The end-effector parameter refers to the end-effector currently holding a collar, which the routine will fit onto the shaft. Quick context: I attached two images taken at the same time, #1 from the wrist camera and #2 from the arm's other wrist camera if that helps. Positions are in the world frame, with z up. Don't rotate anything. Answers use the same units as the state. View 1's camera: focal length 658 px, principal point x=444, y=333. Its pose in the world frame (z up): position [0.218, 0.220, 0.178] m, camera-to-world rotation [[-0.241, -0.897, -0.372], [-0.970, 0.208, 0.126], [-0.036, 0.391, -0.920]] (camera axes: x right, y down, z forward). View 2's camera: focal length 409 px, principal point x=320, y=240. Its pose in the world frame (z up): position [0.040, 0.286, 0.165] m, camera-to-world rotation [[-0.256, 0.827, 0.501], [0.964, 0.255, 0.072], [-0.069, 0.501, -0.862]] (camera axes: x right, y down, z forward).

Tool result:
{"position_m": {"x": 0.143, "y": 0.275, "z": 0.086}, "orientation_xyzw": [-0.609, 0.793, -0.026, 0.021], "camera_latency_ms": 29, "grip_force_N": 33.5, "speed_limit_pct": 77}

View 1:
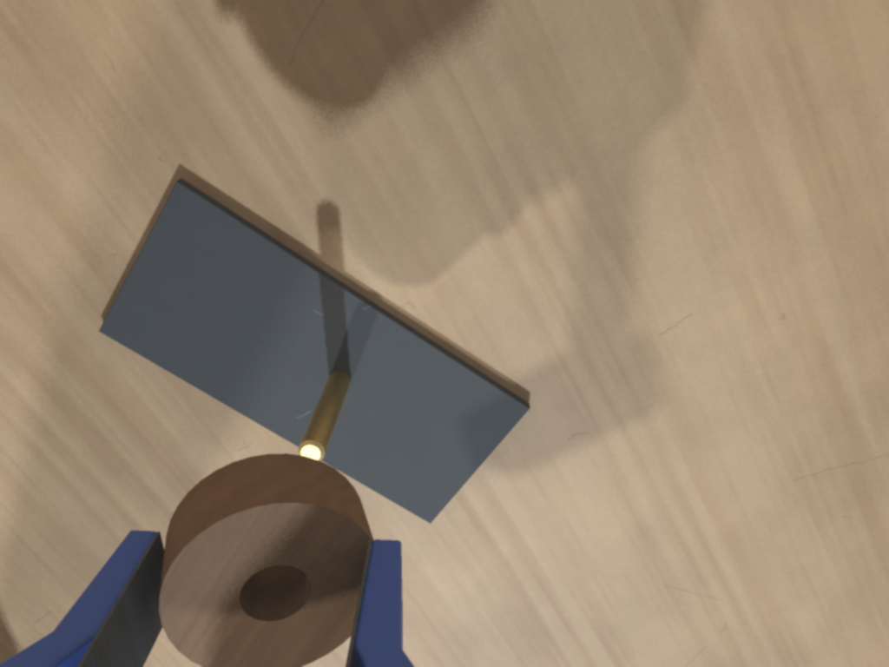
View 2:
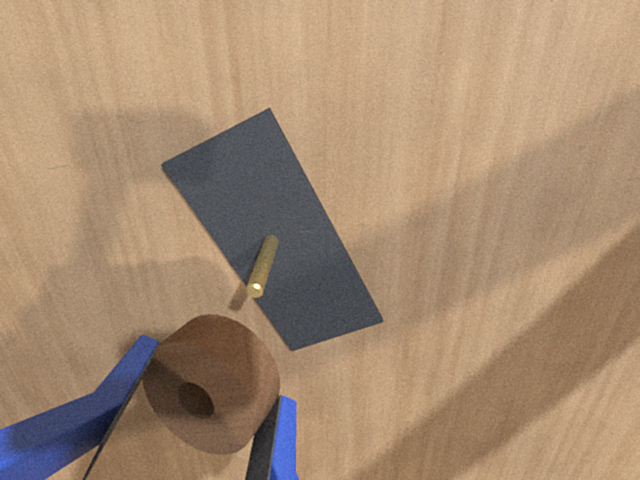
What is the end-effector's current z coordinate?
0.086

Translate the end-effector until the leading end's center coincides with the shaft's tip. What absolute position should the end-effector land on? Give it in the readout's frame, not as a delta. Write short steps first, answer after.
Now at {"x": 0.143, "y": 0.275, "z": 0.086}
Move by {"x": -0.003, "y": 0.001, "z": -0.034}
x: 0.143 - 0.003 = 0.140
y: 0.275 + 0.001 = 0.276
z: 0.086 - 0.034 = 0.052
Final answer: {"x": 0.140, "y": 0.276, "z": 0.052}

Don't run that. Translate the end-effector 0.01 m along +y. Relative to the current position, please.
{"x": 0.000, "y": 0.010, "z": 0.000}
